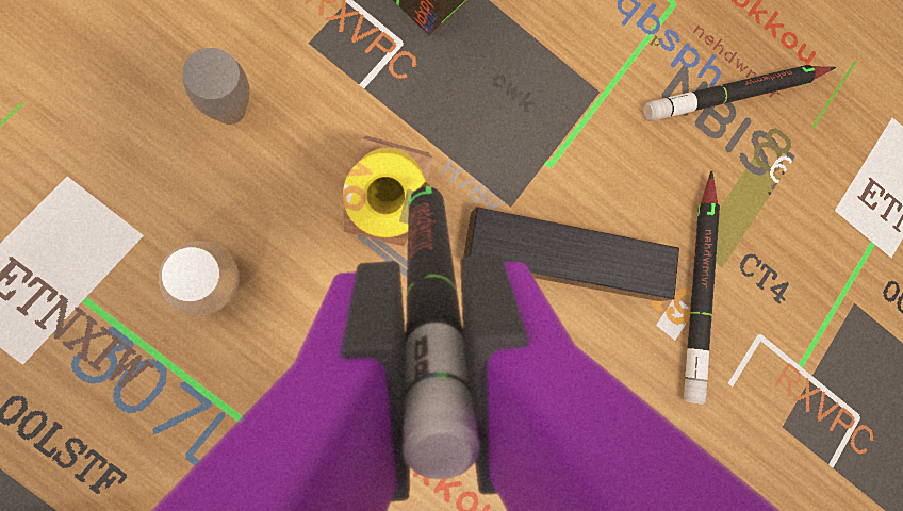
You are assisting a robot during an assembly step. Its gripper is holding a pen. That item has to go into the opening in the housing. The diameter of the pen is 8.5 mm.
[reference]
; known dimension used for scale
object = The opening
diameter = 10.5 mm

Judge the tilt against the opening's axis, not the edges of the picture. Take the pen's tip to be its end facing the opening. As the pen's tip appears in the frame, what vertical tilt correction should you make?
Tip tilted down
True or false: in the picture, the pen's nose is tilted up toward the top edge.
True
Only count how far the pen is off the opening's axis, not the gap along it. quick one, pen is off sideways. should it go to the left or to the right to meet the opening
to the left
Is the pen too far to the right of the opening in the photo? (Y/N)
Y
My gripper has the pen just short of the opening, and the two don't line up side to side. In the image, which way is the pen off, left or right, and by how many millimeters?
Right, 10.5 mm
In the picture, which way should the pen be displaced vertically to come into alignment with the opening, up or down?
Down
